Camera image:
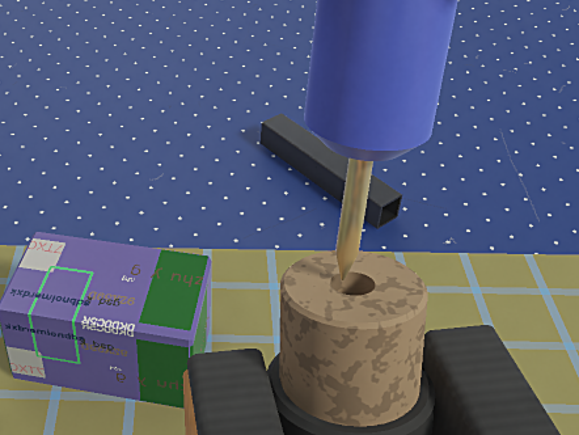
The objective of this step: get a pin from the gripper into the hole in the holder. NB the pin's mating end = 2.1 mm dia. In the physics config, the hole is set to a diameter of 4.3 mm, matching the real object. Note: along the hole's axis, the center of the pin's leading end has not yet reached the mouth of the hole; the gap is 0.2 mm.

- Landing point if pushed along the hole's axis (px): (342, 280)
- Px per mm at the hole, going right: 10.7
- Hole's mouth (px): (352, 283)
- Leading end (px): (342, 279)
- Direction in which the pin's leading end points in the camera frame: [-0.02, 0.89, 0.46]

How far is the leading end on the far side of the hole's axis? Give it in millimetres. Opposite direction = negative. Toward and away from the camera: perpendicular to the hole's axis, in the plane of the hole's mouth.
0.3

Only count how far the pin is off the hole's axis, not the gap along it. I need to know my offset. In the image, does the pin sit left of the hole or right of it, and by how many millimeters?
Left of it, 1.0 mm

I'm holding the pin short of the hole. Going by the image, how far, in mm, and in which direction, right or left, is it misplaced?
1.0 mm, left
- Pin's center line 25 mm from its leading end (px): (381, 30)
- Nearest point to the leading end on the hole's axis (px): (352, 281)

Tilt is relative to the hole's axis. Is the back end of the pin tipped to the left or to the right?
right

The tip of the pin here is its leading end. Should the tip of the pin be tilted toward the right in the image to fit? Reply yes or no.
yes
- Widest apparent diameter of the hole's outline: 45 px
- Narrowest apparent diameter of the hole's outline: 23 px

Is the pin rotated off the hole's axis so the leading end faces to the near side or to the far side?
Far side

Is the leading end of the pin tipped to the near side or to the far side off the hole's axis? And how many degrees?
Far side, 4°
